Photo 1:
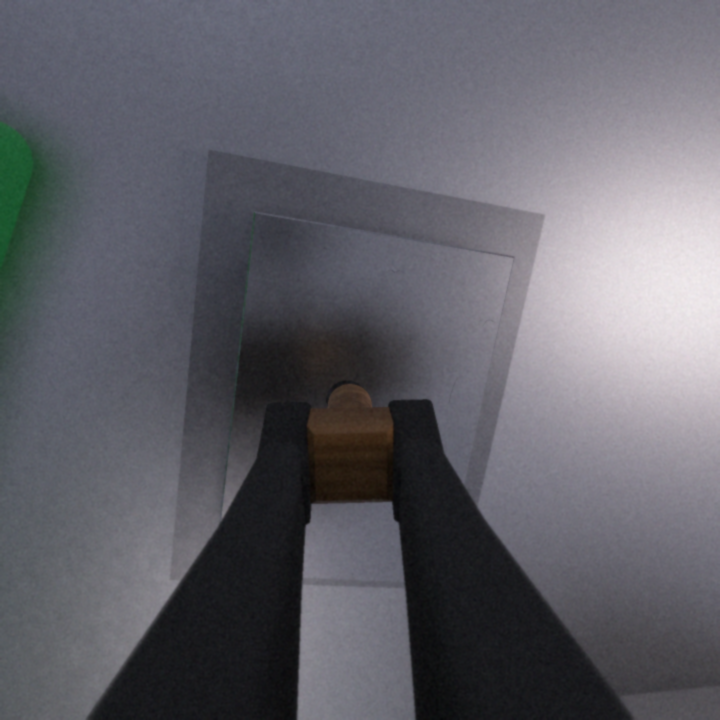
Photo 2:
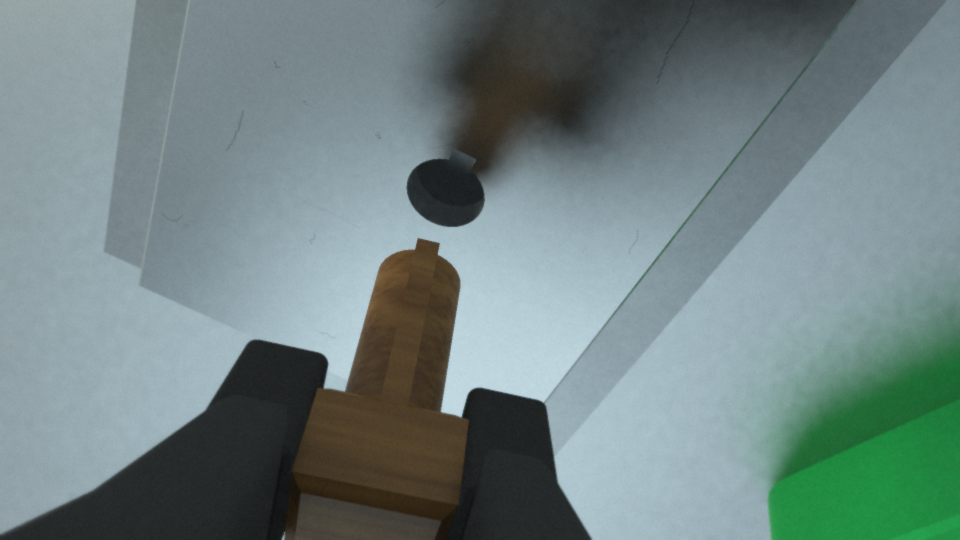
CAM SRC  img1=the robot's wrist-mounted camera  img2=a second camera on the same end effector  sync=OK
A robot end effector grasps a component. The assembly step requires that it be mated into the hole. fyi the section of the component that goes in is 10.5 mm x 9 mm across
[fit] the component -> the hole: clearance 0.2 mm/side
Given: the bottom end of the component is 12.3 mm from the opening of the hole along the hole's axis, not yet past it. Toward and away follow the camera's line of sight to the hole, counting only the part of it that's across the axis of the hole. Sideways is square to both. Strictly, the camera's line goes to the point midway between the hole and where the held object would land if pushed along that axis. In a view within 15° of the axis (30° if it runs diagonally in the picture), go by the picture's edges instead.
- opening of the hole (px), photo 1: [346, 399]
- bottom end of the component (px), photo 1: [349, 404]
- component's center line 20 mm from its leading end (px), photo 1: [350, 440]
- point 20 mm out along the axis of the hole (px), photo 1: [359, 431]
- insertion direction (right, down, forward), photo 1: [-0.15, -0.24, 0.96]
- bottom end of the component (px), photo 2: [419, 279]
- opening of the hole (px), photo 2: [445, 193]
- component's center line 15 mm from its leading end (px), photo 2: [396, 387]
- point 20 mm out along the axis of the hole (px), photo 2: [396, 303]
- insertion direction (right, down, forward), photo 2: [0.21, -0.61, 0.77]
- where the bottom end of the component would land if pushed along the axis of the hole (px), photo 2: [446, 215]
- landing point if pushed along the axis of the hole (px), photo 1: [342, 387]

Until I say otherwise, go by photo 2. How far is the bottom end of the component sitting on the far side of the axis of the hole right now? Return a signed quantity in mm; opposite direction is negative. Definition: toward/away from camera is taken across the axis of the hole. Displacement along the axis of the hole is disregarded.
3

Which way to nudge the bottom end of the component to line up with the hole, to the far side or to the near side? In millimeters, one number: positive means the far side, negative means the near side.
-3

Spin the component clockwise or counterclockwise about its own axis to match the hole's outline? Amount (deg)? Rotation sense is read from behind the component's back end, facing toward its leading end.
10° clockwise

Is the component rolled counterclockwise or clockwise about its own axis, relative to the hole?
counterclockwise

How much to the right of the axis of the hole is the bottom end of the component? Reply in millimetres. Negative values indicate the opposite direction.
1

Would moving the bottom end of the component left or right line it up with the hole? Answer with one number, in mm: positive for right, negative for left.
-1

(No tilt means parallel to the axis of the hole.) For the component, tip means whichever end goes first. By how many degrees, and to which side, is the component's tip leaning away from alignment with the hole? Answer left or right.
8 degrees, left

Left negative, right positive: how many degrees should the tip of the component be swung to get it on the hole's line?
8°

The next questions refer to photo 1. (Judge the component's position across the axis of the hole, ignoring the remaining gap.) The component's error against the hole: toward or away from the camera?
Toward

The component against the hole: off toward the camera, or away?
toward the camera
